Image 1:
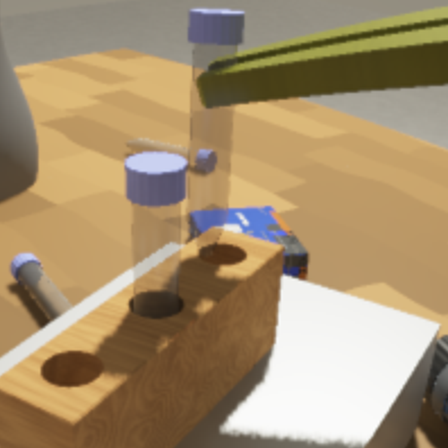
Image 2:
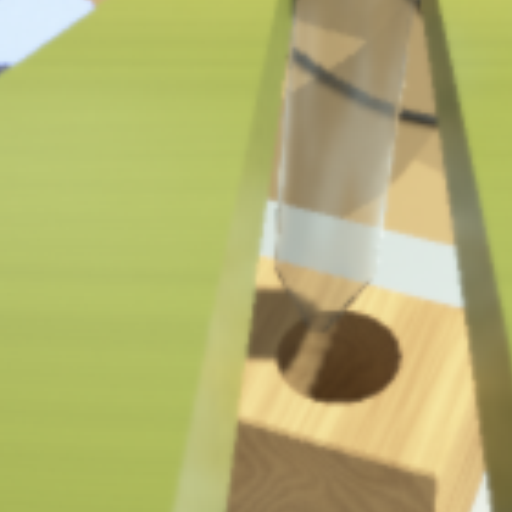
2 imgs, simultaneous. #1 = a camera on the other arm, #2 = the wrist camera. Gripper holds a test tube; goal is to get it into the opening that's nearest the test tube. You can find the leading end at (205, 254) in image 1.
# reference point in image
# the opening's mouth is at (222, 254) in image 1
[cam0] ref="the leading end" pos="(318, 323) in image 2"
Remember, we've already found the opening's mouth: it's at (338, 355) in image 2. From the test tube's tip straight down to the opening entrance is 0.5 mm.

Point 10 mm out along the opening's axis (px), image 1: (223, 222)
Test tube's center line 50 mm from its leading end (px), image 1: (213, 80)
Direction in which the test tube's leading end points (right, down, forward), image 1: [-0.04, 0.87, 0.49]
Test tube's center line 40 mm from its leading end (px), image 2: (348, 49)
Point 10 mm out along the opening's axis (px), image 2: (337, 297)
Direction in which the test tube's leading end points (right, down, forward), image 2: [-0.09, 0.83, 0.54]
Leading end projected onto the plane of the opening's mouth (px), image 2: (318, 326)
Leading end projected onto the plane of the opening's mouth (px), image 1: (205, 256)

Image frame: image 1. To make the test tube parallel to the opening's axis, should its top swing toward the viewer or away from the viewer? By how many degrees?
Toward, 5.6°

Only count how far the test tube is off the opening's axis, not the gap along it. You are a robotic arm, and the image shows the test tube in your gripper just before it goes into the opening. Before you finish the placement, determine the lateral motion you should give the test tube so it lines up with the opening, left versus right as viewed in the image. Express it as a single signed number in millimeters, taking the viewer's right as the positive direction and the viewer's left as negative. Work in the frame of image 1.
+4.8 mm

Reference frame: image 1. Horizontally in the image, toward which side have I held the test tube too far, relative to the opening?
The left.

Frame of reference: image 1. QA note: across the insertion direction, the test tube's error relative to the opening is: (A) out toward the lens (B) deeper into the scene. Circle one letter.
A

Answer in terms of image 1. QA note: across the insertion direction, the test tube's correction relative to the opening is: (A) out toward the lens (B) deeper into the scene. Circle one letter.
B

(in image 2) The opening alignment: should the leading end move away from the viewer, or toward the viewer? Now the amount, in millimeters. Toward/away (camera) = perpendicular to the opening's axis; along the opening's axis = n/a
Toward, 4.6 mm

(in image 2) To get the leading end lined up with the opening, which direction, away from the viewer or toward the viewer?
Toward
